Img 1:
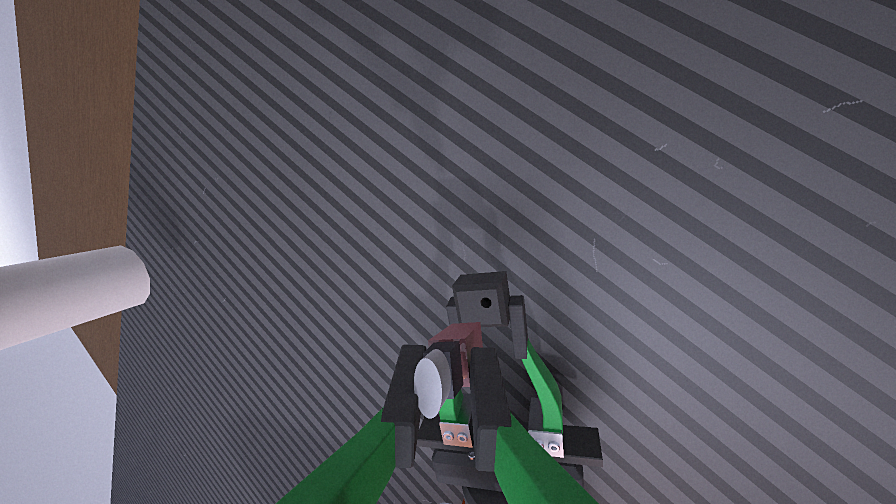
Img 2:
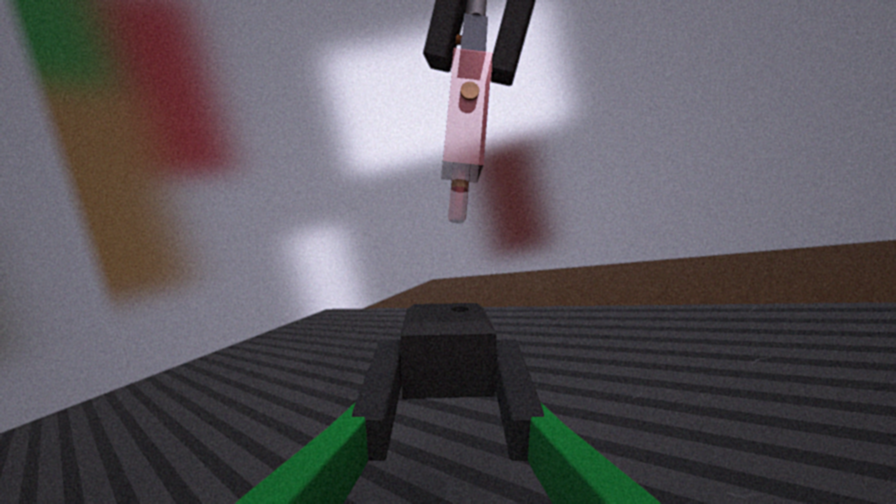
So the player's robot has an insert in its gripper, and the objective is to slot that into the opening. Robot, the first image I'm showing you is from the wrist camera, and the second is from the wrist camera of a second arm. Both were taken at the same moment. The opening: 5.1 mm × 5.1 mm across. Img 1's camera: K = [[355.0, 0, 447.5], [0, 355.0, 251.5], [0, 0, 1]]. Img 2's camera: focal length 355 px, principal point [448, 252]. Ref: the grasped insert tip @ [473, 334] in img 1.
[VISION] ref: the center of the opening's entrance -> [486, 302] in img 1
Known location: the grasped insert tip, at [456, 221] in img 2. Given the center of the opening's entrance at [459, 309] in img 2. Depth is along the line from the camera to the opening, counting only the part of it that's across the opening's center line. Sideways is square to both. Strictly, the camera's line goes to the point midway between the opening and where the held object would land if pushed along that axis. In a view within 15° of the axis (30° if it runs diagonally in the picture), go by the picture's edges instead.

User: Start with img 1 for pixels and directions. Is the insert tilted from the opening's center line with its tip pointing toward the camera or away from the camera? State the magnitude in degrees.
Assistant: Away, 18°
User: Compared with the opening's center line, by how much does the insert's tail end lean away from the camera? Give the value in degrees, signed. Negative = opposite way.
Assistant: -18
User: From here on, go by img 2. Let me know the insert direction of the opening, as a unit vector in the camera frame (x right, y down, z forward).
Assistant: [0.01, 0.99, 0.13]
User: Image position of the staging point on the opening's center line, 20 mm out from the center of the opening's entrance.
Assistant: [459, 239]
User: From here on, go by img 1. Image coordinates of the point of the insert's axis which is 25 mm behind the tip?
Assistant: [462, 347]
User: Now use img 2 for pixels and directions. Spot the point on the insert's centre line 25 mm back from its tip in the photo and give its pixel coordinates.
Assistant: [464, 134]
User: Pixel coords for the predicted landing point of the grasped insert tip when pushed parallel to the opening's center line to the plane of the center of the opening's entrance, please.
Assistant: [456, 312]
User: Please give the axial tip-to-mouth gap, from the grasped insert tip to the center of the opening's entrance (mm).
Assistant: 25.0 mm
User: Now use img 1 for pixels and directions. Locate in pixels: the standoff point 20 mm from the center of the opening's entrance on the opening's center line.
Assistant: [477, 321]
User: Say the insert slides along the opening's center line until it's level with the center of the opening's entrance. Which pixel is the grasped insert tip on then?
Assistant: [484, 309]
